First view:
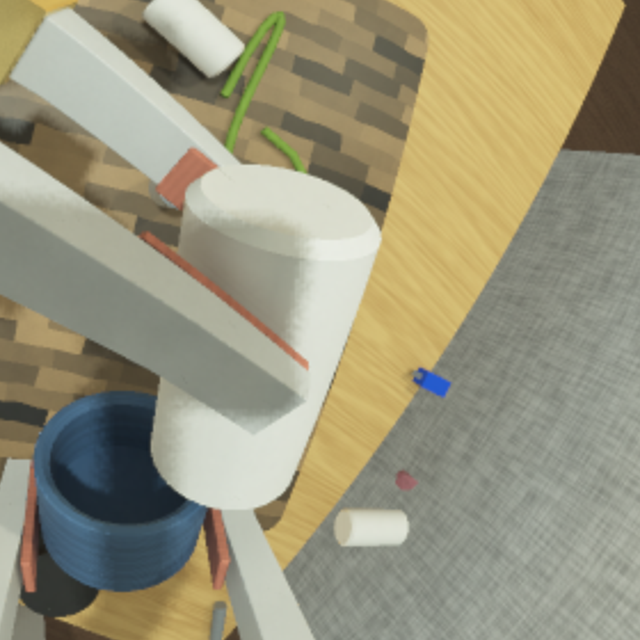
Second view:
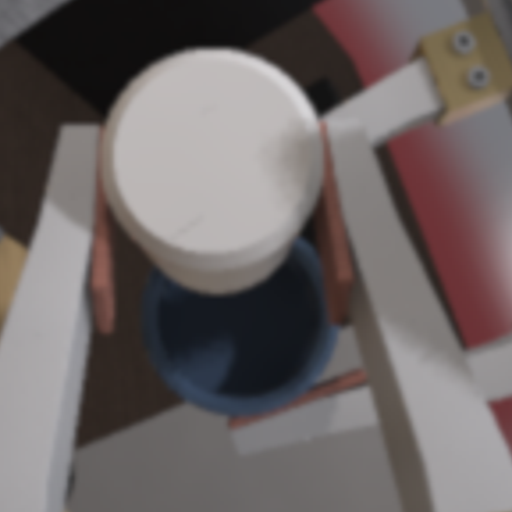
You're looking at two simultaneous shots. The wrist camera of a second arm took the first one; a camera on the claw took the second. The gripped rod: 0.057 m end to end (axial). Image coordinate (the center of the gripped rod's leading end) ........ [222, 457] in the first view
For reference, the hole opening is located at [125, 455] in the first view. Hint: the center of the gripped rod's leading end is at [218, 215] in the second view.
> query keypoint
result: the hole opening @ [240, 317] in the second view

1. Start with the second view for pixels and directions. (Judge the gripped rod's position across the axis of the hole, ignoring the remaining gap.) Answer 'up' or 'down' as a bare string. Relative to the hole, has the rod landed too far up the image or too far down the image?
up
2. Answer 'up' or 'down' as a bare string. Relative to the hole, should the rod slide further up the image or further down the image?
down
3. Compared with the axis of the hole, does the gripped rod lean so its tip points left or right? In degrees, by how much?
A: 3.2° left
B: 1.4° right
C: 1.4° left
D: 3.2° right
D
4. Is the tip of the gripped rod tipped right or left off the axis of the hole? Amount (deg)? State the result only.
Right, 3.2°
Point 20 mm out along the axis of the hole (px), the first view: [131, 387]
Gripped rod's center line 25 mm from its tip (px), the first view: [247, 363]
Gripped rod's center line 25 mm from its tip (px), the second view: [215, 193]
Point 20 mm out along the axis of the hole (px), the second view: [248, 313]
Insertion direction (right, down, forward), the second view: [-0.05, 0.31, 0.95]
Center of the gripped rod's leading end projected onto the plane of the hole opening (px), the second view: [217, 217]
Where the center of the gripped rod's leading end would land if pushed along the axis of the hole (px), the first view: [220, 464]
